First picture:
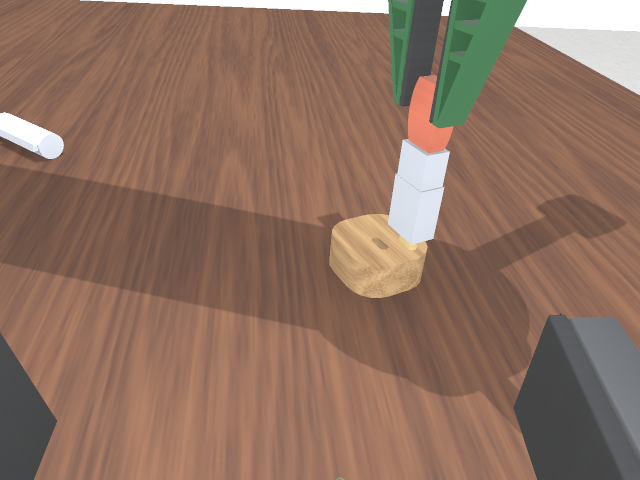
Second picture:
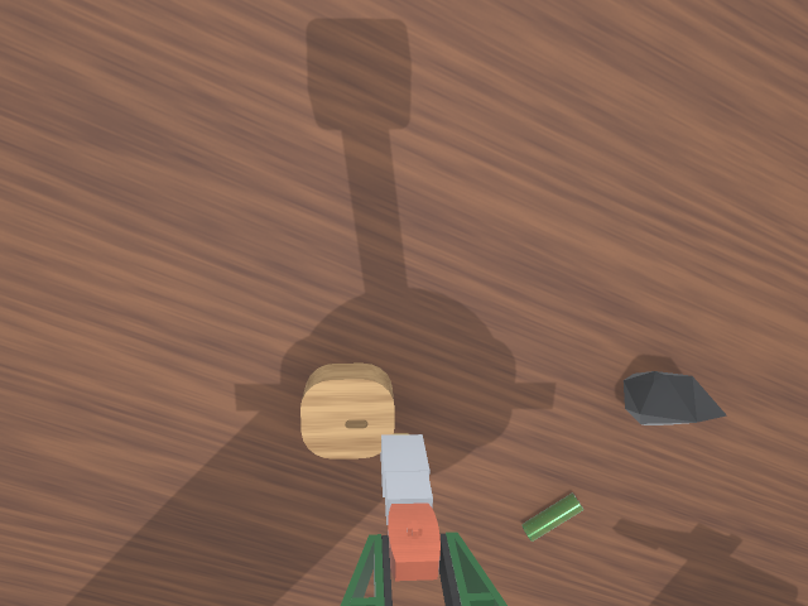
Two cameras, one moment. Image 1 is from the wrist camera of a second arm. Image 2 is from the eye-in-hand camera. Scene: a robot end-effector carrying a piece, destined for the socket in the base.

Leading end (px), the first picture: (407, 244)
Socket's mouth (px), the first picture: (379, 243)
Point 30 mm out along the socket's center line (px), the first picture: (390, 174)
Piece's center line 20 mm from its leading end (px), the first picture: (416, 195)
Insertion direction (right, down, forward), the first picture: [-0.06, 0.83, 0.56]
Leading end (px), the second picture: (400, 437)
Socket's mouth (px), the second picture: (356, 424)
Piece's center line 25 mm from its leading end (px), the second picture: (405, 482)
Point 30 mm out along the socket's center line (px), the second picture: (354, 473)
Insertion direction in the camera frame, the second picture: [-0.08, -0.29, 0.96]
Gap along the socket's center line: 10 mm
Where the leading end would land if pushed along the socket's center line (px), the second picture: (398, 423)
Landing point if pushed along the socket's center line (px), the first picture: (403, 266)

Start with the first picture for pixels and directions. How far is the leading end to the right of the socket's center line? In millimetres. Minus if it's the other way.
10

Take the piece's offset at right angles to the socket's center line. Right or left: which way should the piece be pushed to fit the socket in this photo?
It should be pushed to the left.

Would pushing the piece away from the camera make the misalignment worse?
No

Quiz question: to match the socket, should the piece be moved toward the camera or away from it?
Away from it

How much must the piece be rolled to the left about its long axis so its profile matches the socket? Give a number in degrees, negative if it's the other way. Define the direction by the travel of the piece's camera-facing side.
-0.5
